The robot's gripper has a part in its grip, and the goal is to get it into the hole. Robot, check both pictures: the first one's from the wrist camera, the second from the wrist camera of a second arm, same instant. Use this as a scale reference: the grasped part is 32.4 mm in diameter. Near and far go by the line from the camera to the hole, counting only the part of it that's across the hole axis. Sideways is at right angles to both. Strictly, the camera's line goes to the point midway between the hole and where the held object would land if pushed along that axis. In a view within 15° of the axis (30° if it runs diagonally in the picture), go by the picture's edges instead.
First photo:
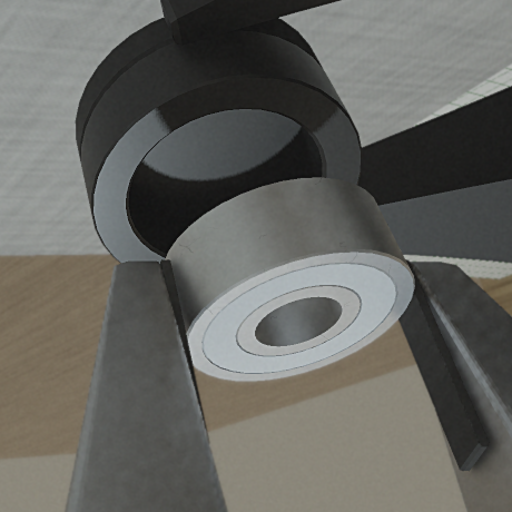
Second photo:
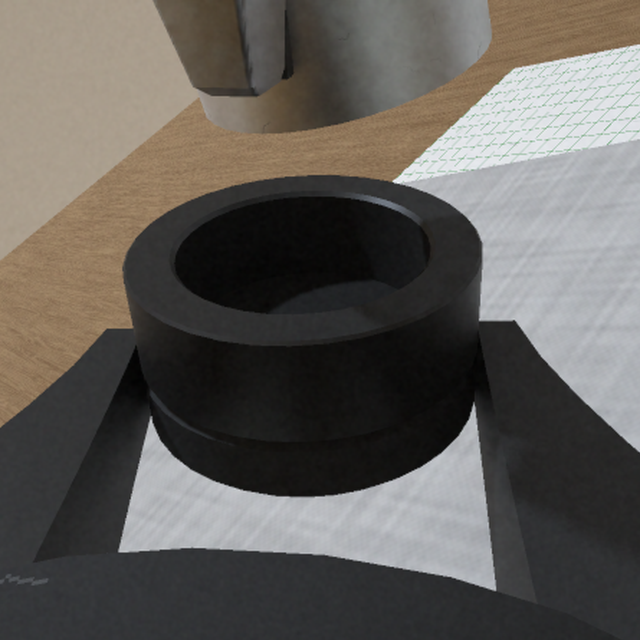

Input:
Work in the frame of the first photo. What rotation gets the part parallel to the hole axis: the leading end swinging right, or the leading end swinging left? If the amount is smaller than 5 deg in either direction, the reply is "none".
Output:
none

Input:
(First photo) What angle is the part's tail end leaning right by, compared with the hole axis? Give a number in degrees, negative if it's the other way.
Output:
1

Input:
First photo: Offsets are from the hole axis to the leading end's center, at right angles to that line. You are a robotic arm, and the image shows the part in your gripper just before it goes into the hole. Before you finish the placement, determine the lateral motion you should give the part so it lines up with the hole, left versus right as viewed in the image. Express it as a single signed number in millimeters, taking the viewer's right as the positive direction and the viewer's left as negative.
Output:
-3.0 mm

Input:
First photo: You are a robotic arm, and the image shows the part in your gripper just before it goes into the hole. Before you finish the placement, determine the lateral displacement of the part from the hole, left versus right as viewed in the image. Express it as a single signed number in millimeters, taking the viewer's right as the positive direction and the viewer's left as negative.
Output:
+3.0 mm

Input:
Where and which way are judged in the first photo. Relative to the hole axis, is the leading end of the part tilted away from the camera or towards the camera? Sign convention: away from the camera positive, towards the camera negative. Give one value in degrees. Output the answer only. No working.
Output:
-12

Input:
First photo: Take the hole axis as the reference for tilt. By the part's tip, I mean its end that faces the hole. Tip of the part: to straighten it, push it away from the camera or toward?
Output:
Away

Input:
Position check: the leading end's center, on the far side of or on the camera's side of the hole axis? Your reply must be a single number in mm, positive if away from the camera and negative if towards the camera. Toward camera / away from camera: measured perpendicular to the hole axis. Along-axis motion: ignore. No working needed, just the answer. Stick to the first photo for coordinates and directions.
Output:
-6.0

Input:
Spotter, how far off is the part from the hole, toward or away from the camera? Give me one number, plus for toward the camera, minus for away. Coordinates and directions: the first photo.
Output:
+6.0 mm
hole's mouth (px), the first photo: (225, 192)
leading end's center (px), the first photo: (269, 252)
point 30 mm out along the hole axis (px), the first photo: (271, 317)
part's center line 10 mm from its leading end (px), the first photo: (291, 306)
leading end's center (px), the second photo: (344, 65)
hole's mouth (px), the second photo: (302, 245)
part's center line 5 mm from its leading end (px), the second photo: (332, 20)
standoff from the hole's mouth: 22.9 mm
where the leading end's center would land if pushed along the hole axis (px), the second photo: (351, 252)
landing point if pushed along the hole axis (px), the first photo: (232, 160)

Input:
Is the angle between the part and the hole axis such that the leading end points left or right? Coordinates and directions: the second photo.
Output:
right
